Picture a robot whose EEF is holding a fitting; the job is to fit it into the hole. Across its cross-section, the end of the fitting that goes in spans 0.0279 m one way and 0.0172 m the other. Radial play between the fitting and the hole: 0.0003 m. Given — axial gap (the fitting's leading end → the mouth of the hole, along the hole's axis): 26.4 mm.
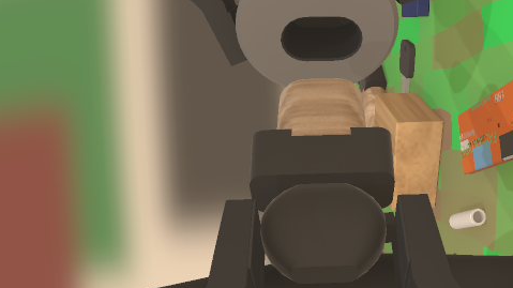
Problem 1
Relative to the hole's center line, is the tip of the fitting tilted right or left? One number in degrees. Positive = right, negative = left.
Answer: 0
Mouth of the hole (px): (321, 39)
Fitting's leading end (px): (321, 98)

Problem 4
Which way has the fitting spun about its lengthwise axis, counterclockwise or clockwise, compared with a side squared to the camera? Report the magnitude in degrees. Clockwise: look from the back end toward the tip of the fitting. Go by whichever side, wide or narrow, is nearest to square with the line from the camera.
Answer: Counterclockwise, 1 degree
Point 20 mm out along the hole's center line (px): (321, 69)

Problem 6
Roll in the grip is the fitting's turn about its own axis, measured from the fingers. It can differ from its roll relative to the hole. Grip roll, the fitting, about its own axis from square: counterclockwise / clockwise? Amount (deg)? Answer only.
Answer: 0 degrees

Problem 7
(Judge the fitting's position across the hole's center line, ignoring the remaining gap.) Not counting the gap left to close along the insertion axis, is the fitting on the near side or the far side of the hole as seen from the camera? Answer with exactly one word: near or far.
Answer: far

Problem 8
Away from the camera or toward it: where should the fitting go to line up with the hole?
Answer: Toward it
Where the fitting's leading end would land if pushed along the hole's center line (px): (321, 55)
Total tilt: 0 degrees
